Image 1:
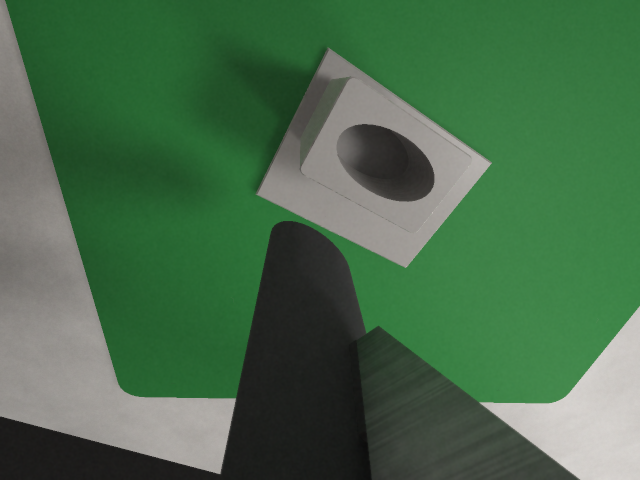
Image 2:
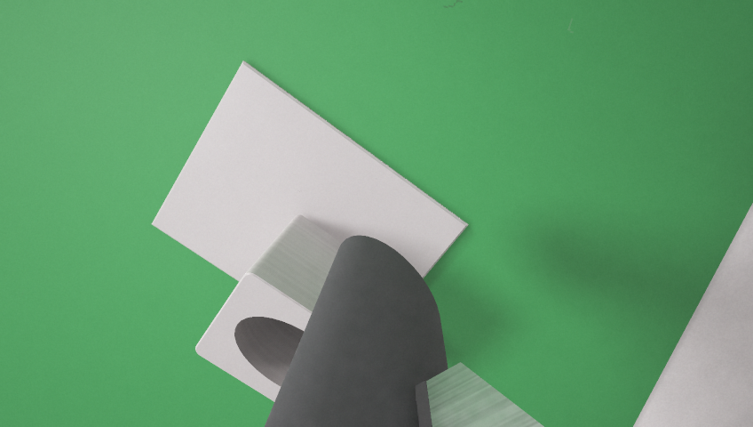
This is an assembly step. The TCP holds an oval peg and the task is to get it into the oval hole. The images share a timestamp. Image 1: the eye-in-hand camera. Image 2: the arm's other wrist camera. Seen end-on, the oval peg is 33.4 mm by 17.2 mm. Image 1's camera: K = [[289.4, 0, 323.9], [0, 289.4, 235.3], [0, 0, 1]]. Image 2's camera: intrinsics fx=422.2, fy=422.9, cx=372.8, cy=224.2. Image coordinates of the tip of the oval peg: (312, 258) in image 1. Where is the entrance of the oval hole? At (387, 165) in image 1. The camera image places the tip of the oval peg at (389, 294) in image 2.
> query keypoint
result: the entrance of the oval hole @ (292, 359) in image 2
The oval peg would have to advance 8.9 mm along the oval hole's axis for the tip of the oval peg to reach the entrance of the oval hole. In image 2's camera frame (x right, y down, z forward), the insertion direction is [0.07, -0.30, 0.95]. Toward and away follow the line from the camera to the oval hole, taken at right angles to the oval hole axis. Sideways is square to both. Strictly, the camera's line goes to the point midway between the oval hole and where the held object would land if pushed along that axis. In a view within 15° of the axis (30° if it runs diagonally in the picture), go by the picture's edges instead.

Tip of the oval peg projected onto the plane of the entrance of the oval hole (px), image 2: (391, 278)
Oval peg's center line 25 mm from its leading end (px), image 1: (315, 312)
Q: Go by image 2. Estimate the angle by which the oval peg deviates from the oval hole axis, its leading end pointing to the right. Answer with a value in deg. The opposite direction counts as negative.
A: 0
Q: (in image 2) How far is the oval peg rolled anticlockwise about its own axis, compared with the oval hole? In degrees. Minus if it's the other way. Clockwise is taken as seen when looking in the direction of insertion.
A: -18
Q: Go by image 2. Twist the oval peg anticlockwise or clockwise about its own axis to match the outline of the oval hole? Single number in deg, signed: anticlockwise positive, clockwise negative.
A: 18
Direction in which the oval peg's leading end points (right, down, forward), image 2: [0.07, -0.30, 0.95]
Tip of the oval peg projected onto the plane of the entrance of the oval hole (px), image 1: (311, 245)
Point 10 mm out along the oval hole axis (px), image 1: (396, 174)
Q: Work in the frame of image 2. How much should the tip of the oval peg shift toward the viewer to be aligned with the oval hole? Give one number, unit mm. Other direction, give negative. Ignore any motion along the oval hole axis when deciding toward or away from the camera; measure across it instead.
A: -31
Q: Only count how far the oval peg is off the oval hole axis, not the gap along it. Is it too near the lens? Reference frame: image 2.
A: Yes
